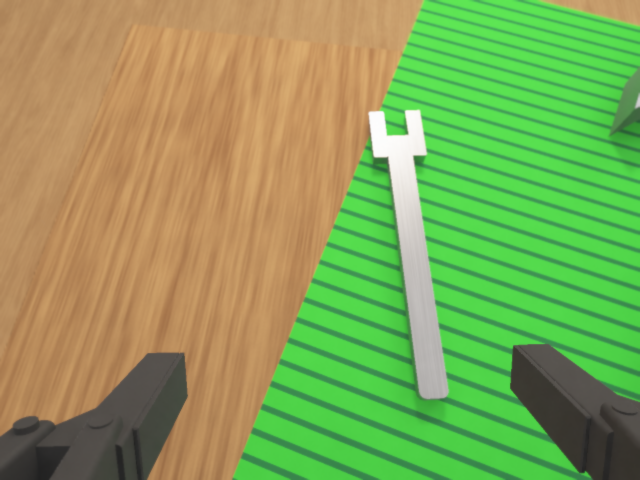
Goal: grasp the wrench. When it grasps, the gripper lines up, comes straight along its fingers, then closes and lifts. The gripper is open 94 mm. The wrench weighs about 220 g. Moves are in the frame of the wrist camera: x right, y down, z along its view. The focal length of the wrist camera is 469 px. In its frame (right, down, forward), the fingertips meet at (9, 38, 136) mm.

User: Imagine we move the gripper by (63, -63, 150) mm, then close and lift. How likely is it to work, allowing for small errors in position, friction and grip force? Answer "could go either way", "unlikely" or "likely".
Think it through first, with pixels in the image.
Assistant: Open fingertips: (360, 200) and (513, 197)
Their height above the table: 8 mm
Way in: clear.
The fingers overlap it by 6 mm from their tips.
Width at the pads: 15 mm
Once gripped, the pads press on it about 10° from head-on.
Weight: about 220 g
Center of mass: (408, 226)
The pads can hold that.
Answer: likely

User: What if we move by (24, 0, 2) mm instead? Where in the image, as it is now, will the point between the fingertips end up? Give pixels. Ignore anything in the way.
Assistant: (432, 368)

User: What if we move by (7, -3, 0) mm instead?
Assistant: (374, 361)
